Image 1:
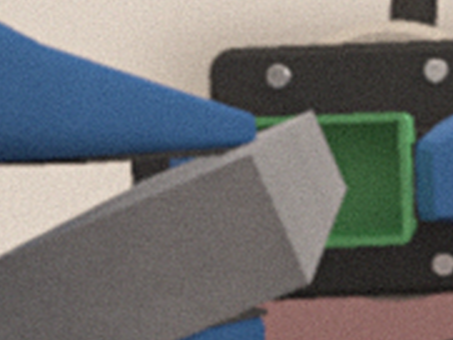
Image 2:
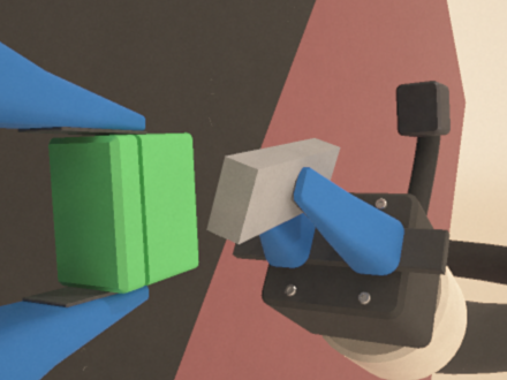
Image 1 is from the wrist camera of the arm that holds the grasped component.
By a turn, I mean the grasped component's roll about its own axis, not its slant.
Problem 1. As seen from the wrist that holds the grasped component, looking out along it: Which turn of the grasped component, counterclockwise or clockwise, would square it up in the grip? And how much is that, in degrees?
21° clockwise

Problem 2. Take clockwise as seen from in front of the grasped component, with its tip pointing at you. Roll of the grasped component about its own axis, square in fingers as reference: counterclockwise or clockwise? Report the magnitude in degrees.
21° clockwise

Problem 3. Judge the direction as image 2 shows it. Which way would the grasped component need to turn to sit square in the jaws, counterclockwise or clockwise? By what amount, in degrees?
21° counterclockwise

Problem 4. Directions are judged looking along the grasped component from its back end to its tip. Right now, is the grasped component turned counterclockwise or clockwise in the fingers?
Counterclockwise
